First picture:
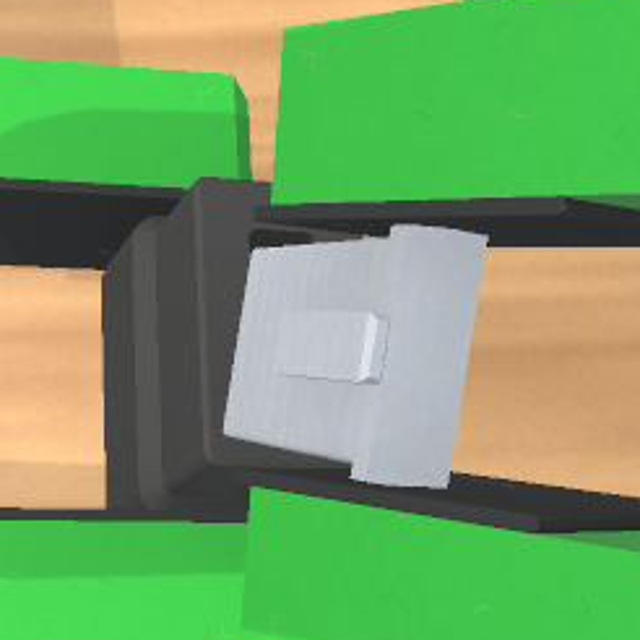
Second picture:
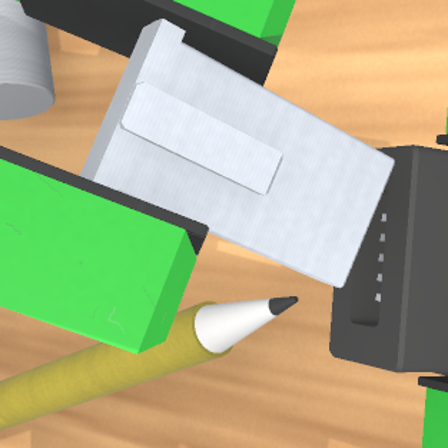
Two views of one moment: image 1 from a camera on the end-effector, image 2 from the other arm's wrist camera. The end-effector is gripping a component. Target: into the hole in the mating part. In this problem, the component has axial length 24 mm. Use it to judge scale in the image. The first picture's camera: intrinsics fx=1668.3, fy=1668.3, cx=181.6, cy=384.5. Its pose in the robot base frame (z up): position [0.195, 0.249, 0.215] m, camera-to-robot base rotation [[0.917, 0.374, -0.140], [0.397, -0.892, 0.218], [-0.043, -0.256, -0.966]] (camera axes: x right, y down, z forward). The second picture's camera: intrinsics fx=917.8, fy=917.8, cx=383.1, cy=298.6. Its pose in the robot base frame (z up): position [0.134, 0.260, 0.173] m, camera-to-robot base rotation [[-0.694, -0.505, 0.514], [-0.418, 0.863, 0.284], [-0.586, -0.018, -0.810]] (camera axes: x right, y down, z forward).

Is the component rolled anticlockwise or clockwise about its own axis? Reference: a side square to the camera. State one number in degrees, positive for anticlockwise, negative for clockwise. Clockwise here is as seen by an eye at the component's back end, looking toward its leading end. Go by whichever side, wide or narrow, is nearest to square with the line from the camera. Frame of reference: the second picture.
7.1

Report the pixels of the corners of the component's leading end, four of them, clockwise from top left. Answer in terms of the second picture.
[373, 158], [397, 160], [344, 289], [322, 282]

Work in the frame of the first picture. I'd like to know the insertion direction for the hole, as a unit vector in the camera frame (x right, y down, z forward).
[-0.28, 0.27, 0.92]

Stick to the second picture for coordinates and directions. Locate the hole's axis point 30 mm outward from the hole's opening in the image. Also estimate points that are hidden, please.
[59, 233]

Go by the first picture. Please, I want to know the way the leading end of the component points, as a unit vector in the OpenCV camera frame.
[-0.32, -0.05, 0.95]

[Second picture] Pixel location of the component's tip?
[359, 222]

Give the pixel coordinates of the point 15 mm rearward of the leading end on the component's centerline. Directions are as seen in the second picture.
[221, 154]

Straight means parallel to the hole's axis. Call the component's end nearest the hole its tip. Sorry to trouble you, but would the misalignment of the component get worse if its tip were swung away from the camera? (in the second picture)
No

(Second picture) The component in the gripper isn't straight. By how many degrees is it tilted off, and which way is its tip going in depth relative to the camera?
2.7°, tip toward the camera

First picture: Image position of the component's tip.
[265, 346]

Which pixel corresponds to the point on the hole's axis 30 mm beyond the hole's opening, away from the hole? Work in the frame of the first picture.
[471, 155]

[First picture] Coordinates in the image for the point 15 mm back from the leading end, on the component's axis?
[355, 352]

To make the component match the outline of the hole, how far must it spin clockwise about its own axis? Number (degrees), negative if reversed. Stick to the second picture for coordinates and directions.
-6.0

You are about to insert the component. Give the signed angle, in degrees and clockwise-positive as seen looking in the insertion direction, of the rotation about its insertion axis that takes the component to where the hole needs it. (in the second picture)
-6.0°

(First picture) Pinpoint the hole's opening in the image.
[286, 319]

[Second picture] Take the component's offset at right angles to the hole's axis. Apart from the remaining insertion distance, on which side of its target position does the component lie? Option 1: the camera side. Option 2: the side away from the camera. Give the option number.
1

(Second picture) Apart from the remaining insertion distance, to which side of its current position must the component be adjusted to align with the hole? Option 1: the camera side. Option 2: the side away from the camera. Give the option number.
2

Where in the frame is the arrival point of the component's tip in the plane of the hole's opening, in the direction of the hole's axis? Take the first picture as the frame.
[250, 359]

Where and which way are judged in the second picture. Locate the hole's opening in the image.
[368, 256]

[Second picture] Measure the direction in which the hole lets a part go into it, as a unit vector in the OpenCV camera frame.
[0.82, 0.03, 0.58]

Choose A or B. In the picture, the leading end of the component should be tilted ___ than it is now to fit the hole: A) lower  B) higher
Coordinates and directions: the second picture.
B

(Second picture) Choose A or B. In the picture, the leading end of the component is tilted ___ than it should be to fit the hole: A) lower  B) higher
A

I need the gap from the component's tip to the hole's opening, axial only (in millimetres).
3.3 mm

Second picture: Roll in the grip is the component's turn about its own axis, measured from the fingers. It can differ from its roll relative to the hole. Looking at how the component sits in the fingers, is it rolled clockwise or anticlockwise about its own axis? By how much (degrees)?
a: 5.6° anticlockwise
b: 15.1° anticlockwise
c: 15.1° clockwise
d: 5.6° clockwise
d

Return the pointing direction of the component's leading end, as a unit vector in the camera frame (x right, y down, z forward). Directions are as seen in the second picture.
[0.77, 0.34, 0.53]

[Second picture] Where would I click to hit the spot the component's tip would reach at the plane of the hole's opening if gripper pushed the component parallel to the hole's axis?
[387, 225]

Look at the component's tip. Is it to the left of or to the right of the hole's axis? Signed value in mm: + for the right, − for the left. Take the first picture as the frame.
-2.8
